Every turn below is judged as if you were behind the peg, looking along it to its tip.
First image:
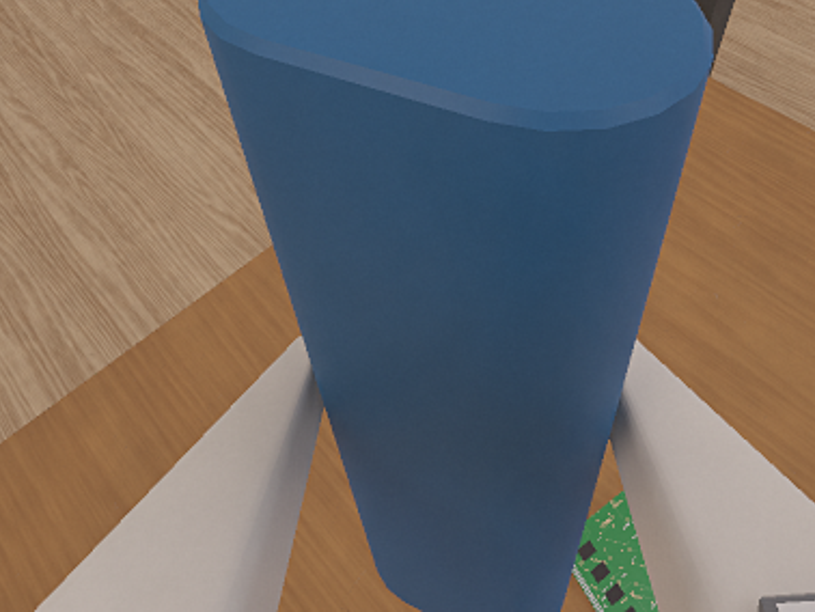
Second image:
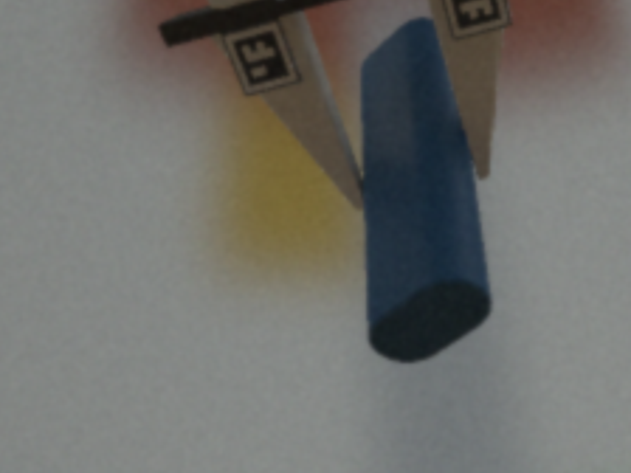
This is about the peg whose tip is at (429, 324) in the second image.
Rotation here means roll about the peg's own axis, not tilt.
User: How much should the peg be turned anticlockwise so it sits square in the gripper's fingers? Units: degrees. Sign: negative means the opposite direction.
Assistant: +26

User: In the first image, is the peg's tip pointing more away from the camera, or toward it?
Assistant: Away

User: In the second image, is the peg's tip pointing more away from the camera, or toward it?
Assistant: Toward

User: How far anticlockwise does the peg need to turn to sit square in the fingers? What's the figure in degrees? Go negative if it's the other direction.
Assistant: +26
